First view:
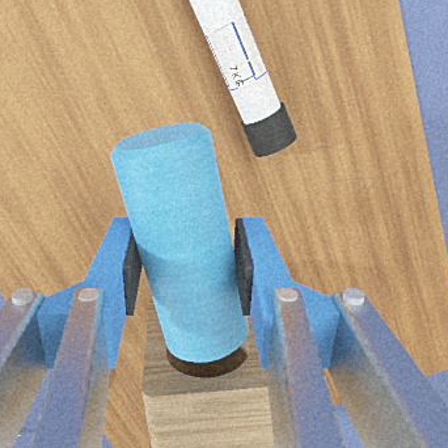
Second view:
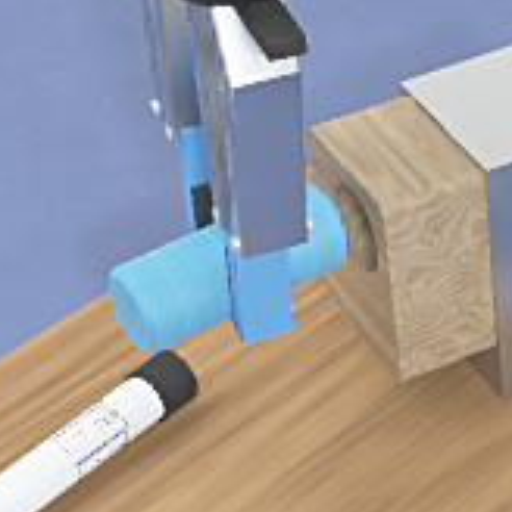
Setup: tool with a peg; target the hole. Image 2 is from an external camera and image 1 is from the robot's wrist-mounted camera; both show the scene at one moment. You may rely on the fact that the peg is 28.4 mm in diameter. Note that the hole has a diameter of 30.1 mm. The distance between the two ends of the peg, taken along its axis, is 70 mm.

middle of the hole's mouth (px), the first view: (207, 348)
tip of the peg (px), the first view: (208, 337)
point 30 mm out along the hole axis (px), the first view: (201, 276)
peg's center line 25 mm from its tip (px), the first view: (192, 275)
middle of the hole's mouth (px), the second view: (356, 228)
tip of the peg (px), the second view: (327, 222)
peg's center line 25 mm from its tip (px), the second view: (259, 253)
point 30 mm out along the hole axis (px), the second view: (270, 259)
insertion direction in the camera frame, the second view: [0.85, -0.35, 0.40]
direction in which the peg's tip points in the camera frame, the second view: [0.78, -0.41, 0.48]
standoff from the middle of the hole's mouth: 9.3 mm
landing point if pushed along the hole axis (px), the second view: (354, 212)
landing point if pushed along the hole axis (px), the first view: (209, 358)
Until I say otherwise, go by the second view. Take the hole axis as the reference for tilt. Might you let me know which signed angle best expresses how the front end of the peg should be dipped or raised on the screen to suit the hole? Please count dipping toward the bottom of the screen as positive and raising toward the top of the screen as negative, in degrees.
+5°
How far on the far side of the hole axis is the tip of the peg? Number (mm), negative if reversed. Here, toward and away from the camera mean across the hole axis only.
-3.2
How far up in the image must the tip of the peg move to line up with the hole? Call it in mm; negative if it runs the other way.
-4.9
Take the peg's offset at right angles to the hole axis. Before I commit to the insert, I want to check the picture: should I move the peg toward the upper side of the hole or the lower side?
Move it toward the lower side in the picture.
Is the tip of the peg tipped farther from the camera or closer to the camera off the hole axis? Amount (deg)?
6 deg farther
